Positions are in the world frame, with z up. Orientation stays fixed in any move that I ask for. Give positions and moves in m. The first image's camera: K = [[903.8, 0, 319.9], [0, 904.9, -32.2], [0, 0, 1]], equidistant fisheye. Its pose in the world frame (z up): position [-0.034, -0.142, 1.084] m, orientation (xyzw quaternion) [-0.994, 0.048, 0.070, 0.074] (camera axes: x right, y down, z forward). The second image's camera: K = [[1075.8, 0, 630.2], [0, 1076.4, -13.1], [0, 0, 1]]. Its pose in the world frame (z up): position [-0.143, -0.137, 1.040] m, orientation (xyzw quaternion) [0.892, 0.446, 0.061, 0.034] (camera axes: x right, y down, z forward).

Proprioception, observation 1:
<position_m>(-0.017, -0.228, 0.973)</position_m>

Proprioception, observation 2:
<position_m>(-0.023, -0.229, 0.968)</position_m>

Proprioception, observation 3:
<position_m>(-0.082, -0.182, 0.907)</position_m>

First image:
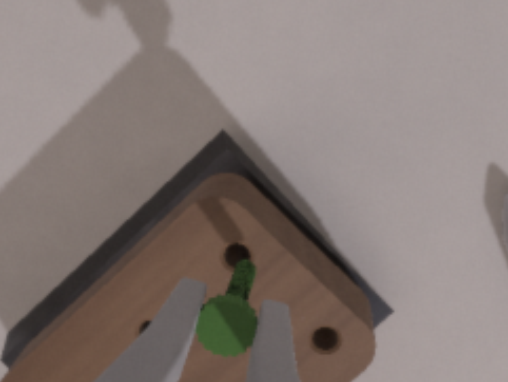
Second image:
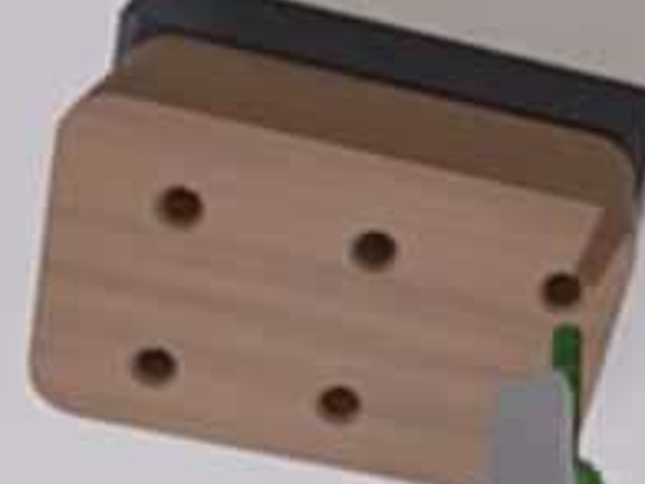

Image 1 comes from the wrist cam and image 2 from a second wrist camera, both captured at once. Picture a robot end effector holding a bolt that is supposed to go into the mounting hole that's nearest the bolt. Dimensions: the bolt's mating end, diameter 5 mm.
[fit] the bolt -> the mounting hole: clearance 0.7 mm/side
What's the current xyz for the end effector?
(-0.082, -0.182, 0.907)
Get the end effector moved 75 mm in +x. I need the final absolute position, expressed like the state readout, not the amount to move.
(-0.007, -0.182, 0.907)
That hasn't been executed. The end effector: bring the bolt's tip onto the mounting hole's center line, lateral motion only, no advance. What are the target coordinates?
(-0.085, -0.181, 0.907)
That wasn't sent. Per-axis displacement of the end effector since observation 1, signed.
(-0.065, 0.046, -0.066)
